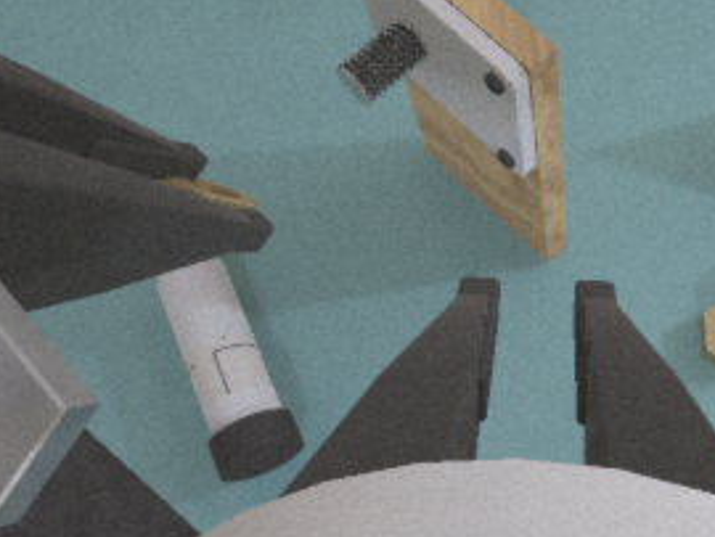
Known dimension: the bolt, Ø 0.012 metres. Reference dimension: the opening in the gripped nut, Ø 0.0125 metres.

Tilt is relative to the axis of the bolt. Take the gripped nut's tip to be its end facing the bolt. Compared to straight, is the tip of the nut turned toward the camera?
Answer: Yes

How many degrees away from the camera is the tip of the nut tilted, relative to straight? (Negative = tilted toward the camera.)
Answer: -13°

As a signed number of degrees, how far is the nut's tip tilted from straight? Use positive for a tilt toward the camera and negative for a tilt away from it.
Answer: +13°

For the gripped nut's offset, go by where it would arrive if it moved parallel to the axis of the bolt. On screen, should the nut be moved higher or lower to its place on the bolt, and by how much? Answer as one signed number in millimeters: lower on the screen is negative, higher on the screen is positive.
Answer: -1.9 mm

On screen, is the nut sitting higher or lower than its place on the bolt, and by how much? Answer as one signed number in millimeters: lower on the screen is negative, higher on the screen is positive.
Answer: +1.9 mm

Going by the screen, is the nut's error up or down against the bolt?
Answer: The error is up on the screen.

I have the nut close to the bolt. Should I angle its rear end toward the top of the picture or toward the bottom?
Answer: Top
